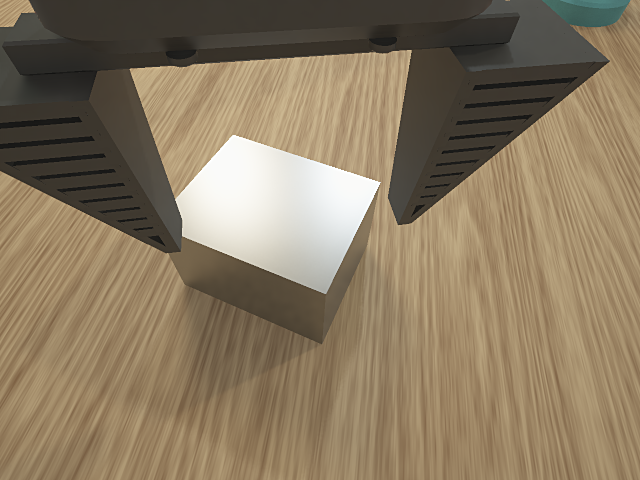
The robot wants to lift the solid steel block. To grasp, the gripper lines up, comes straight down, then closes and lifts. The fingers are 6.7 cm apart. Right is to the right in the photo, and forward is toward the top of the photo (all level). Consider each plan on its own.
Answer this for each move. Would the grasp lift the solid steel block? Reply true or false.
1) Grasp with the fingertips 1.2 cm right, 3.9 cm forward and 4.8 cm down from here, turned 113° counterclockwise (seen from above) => false
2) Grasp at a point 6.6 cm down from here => false
